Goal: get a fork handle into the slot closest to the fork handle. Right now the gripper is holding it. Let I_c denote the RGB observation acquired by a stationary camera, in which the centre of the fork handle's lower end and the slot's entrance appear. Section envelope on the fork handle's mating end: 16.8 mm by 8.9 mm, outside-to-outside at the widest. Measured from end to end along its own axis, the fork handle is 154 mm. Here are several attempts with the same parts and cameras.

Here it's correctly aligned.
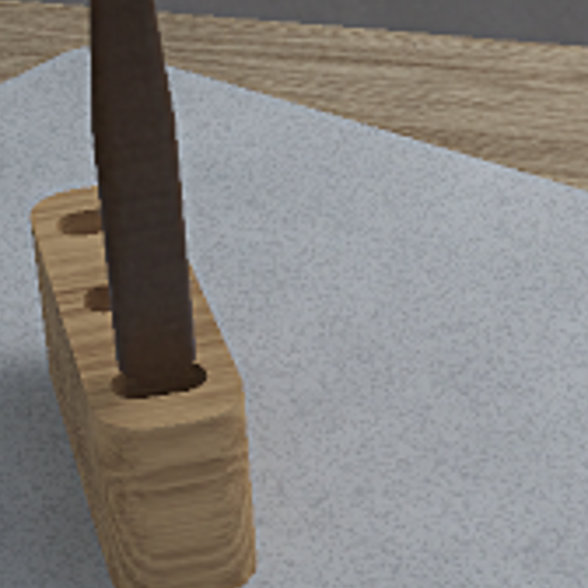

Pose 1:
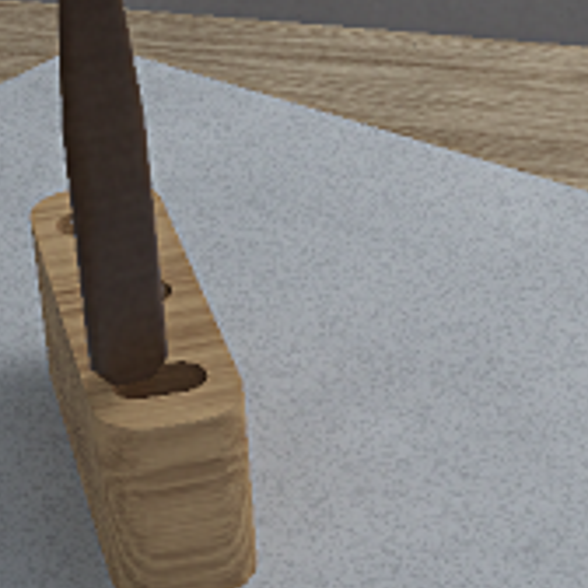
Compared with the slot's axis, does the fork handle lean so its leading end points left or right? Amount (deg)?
0 degrees

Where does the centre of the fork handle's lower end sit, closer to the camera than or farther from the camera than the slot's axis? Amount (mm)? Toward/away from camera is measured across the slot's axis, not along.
Closer, 1 mm

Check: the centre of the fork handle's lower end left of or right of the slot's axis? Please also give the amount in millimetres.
Left, 6 mm

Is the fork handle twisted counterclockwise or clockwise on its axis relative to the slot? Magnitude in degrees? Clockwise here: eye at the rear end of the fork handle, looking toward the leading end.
Counterclockwise, 6 degrees

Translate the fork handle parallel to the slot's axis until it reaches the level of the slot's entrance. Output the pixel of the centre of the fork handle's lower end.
(131, 384)

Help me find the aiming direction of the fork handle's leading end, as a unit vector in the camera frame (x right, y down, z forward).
[0.12, 0.89, 0.44]

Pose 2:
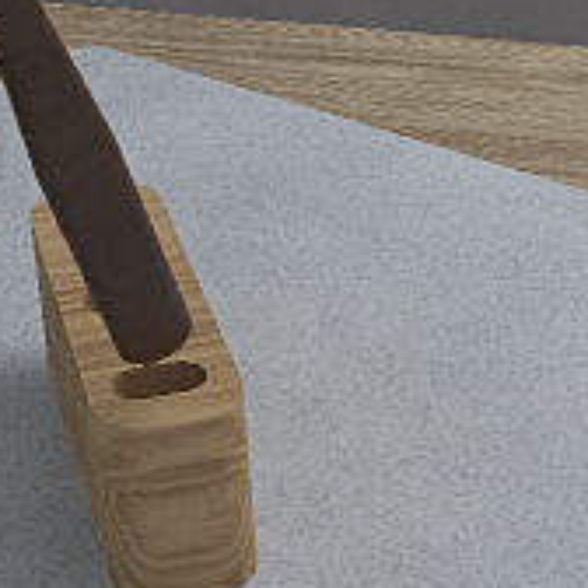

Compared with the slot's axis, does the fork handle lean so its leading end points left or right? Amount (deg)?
Right, 12 degrees

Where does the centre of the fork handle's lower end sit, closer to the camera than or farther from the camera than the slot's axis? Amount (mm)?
Closer, 5 mm

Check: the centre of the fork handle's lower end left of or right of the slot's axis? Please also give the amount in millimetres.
Right, 1 mm

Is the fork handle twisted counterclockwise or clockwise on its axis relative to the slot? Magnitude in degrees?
Counterclockwise, 11 degrees

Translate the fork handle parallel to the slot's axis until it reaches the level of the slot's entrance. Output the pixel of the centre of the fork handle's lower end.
(165, 391)

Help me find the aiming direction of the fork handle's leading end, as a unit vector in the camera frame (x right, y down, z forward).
[0.32, 0.65, 0.69]
